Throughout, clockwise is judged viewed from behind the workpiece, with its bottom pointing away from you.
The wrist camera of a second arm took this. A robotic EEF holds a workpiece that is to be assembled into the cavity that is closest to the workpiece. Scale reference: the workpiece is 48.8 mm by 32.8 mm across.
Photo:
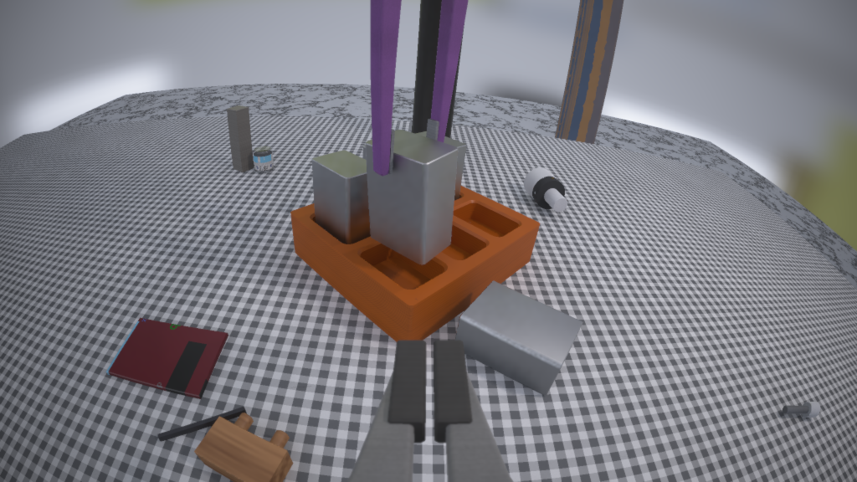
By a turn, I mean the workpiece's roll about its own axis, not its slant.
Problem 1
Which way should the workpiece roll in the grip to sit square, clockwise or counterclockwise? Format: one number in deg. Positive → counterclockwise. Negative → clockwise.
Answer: -5.3
